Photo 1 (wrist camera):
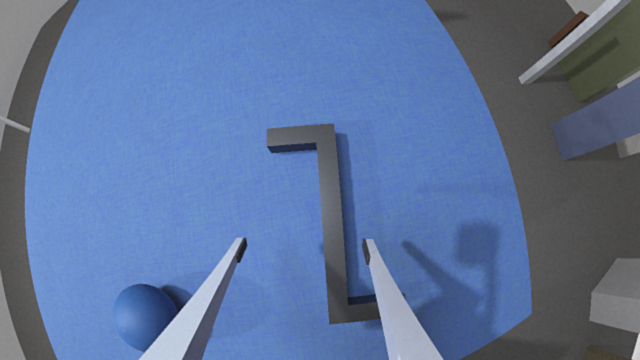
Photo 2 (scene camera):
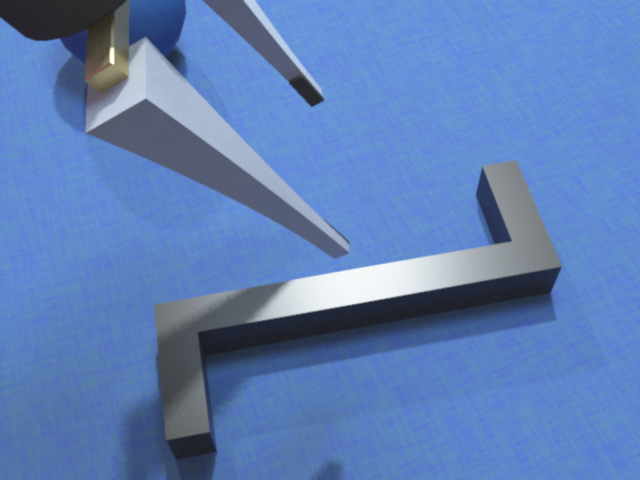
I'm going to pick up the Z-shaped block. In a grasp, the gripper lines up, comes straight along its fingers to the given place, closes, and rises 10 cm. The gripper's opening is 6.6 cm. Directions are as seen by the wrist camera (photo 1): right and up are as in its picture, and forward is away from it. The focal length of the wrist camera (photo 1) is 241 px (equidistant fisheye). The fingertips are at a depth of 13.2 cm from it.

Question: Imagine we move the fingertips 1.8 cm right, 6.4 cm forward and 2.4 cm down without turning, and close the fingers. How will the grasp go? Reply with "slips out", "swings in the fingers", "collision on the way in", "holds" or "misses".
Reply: holds

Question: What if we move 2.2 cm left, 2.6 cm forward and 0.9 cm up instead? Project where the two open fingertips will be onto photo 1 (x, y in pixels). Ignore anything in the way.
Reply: (227, 218) and (322, 220)

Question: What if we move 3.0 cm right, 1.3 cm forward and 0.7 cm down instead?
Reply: (300, 247) and (404, 245)

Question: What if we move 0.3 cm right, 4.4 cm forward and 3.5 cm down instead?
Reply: (269, 270) and (354, 270)

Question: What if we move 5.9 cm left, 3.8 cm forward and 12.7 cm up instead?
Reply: (198, 70) and (274, 62)
